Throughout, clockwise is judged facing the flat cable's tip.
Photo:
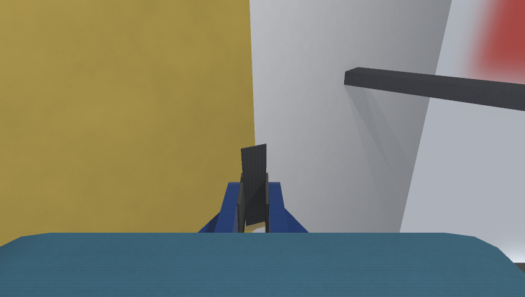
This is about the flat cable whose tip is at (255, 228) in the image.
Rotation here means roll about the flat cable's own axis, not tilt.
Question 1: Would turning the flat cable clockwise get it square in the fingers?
no

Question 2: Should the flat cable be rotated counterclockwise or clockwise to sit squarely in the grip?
counterclockwise
